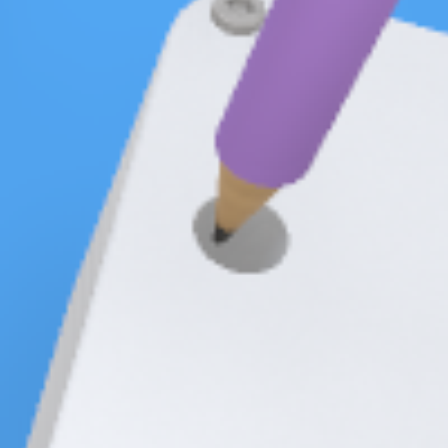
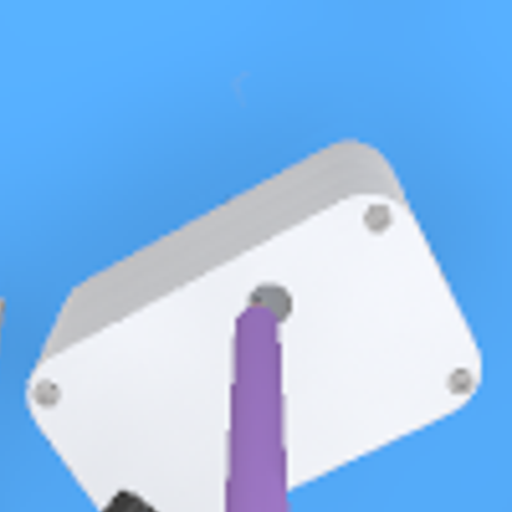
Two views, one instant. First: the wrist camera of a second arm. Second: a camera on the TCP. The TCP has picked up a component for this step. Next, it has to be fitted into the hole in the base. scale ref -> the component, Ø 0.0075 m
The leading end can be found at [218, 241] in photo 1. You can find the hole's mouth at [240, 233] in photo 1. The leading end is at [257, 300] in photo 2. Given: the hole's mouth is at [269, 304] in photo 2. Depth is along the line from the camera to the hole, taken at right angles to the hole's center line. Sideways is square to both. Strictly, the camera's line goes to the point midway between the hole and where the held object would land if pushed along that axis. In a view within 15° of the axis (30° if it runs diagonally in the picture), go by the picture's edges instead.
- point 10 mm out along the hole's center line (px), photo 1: [276, 161]
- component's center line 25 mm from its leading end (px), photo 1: [313, 43]
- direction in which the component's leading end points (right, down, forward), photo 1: [-0.06, 0.54, 0.84]
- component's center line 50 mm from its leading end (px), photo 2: [256, 424]
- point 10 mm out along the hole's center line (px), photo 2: [269, 324]
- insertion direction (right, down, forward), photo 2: [0.00, -0.47, 0.88]
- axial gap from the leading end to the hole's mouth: 0.1 mm
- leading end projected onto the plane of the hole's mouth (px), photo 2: [257, 300]
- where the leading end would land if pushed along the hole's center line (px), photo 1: [217, 242]

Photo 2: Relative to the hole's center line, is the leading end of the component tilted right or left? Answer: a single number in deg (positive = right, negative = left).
0.0

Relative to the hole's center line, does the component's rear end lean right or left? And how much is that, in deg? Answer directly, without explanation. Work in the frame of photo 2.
0.0°

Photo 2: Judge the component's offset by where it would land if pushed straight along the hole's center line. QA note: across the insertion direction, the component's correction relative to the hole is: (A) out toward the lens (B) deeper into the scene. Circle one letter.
B

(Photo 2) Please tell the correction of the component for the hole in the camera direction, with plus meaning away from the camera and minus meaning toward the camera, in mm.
+0.8 mm

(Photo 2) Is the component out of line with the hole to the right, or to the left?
left

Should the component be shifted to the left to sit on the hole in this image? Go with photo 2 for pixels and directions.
No

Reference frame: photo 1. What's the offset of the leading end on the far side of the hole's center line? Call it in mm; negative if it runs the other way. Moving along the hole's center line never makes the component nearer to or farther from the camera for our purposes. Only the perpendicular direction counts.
-1.8

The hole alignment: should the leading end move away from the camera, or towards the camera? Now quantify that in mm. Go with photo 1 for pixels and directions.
away, 1.8 mm
